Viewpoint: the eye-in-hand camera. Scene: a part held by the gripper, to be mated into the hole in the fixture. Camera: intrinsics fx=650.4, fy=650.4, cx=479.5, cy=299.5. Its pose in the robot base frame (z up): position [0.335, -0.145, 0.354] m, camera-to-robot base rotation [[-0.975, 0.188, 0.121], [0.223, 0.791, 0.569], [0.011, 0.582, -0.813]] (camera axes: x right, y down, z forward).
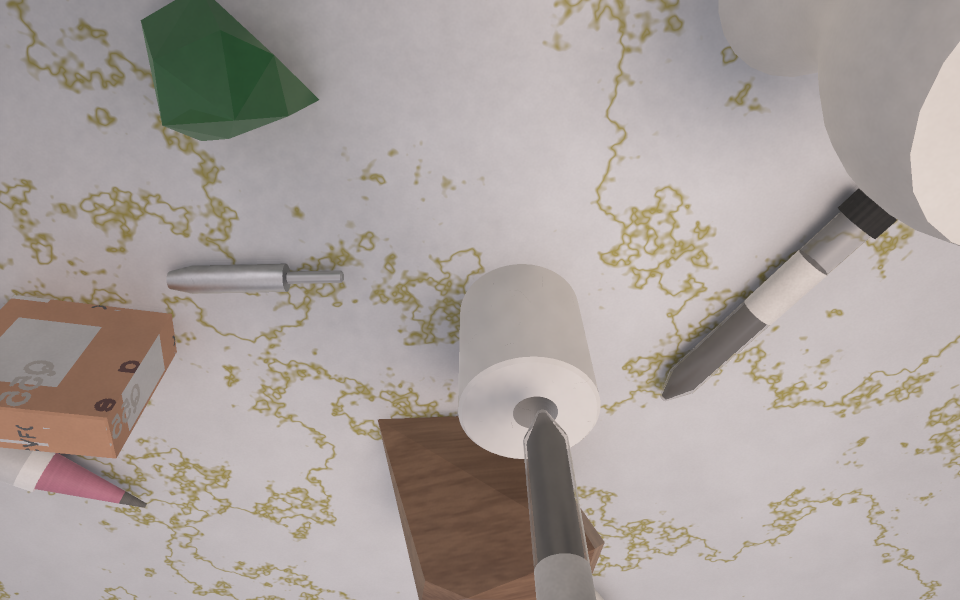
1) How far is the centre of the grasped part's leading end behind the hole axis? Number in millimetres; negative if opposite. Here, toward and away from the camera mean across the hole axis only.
-10.7

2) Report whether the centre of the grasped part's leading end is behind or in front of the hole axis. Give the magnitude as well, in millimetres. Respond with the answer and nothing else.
In front, 10.7 mm

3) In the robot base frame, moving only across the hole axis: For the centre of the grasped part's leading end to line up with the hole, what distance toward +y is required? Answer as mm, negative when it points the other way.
10.5

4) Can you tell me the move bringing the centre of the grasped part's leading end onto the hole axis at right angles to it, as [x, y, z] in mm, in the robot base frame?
[2.7, 10.5, 0.0]

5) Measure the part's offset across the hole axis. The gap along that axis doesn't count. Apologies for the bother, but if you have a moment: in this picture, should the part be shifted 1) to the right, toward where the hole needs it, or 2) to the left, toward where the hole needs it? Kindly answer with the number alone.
2

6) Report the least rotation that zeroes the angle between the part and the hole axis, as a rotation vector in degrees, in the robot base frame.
[-3, 0, 0]

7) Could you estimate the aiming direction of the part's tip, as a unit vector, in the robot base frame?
[0.01, 0.05, -1.00]

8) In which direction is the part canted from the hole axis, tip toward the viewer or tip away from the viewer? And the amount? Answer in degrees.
Away, 3 degrees

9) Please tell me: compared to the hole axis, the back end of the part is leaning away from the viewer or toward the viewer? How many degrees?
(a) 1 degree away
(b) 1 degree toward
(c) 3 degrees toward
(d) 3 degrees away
c

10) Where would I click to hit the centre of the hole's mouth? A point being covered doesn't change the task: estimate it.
[535, 412]

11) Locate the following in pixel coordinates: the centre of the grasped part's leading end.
[542, 413]

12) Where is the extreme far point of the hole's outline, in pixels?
[537, 428]

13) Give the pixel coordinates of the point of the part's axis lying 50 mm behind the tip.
[564, 589]

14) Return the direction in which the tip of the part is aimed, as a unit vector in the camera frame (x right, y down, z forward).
[-0.01, -0.54, 0.84]

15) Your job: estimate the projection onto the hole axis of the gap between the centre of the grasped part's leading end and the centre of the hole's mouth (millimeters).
10.9 mm

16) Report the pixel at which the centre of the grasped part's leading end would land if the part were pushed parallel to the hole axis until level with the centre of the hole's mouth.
[538, 384]

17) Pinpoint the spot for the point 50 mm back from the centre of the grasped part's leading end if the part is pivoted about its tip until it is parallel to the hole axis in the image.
[564, 597]
